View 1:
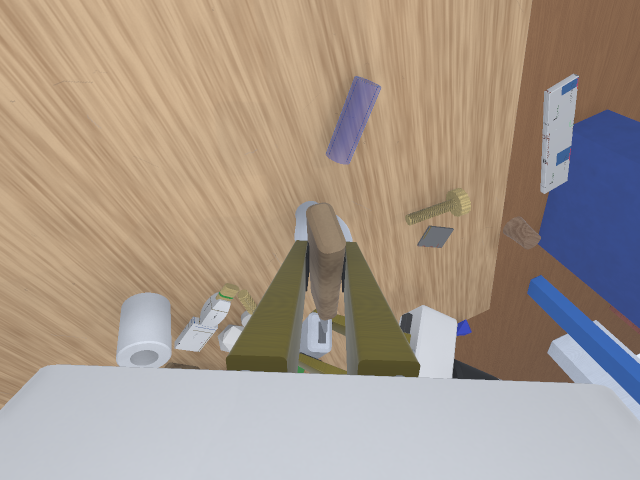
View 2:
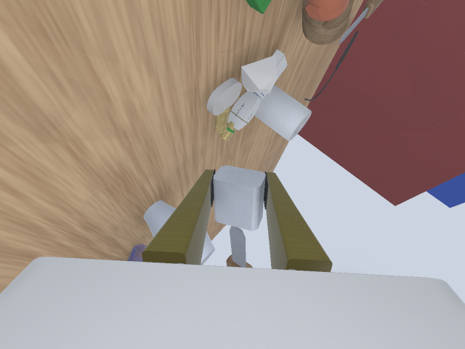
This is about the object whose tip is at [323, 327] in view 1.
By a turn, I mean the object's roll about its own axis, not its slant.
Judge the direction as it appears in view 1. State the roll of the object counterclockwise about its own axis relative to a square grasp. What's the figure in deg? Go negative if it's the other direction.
+19
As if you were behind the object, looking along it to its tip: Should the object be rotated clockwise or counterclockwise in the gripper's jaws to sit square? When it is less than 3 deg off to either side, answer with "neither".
clockwise
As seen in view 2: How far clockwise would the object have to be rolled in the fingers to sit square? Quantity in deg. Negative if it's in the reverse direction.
-19
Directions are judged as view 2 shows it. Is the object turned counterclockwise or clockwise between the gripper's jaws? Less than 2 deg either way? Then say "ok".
clockwise
